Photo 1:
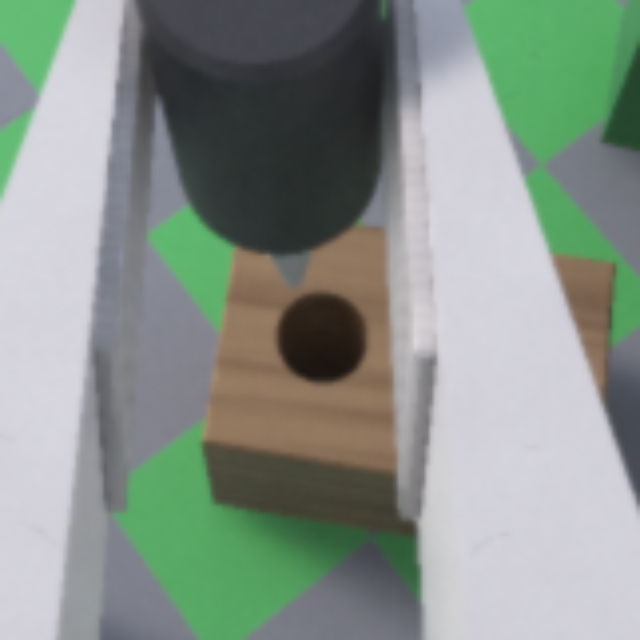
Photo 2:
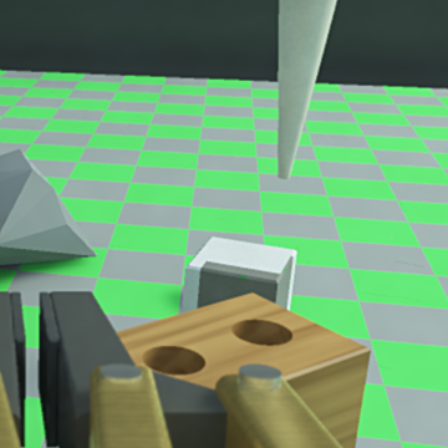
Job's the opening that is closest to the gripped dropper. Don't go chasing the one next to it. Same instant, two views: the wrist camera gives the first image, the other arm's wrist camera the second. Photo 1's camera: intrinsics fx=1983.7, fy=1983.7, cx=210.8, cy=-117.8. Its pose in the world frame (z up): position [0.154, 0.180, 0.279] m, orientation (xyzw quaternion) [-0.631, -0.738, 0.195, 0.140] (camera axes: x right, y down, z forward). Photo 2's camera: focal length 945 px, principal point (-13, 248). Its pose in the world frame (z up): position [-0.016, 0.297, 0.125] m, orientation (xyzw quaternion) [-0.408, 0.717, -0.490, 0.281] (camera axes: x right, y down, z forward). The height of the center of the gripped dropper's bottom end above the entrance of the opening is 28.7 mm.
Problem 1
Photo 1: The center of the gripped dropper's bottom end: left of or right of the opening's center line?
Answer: Left
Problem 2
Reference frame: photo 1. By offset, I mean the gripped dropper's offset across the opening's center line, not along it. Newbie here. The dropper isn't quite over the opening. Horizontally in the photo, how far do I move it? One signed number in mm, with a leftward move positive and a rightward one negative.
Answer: -3 mm
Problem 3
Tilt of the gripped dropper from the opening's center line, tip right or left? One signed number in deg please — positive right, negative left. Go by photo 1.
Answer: 2
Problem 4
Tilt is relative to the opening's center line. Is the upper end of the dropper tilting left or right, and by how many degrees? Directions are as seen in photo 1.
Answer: Left, 2 degrees
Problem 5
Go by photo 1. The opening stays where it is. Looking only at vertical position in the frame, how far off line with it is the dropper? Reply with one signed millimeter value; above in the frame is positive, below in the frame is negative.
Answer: -1 mm
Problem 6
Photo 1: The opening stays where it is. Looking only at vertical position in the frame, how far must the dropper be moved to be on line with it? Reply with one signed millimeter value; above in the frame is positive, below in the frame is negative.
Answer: +1 mm
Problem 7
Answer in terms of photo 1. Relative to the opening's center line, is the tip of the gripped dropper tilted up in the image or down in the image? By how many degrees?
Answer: 0°
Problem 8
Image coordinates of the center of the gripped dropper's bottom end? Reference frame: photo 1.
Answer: (293, 278)
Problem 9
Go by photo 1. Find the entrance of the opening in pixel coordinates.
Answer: (322, 337)
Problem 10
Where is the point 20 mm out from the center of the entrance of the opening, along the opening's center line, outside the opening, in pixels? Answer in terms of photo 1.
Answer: (324, 289)
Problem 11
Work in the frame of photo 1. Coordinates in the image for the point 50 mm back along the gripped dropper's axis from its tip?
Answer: (273, 102)
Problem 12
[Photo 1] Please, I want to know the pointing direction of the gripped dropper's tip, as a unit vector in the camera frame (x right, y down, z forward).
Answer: [0.07, 0.47, 0.88]
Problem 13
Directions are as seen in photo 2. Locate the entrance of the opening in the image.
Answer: (261, 332)
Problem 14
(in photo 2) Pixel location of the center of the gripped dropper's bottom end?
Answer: (283, 177)
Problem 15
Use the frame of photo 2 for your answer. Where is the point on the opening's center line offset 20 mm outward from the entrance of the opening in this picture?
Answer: (273, 230)
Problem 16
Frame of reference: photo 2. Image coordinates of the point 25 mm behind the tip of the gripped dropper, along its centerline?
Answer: (302, 33)
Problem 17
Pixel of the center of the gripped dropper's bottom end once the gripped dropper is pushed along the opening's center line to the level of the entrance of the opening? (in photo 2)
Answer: (266, 324)
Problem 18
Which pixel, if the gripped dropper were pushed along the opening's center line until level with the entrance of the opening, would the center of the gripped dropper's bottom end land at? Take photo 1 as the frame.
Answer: (294, 348)
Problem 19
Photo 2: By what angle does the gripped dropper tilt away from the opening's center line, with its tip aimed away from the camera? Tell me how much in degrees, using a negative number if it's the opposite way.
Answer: -2
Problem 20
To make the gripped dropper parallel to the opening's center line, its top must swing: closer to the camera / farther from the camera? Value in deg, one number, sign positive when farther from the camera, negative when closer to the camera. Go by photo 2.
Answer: -2
